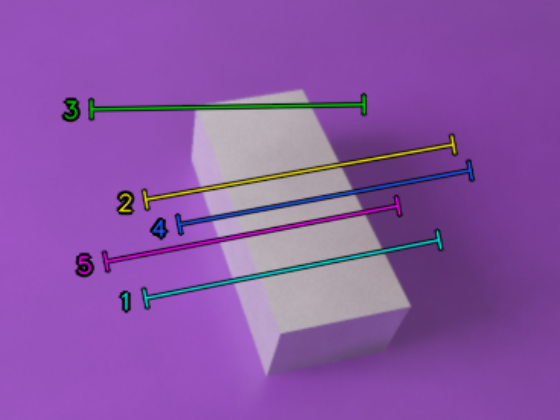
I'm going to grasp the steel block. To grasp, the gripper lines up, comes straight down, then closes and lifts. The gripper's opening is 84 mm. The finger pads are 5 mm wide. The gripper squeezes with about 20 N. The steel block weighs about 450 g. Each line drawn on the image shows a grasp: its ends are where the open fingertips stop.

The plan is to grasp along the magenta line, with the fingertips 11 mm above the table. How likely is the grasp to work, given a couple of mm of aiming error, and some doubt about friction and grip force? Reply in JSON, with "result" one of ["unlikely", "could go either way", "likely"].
{"result": "likely"}
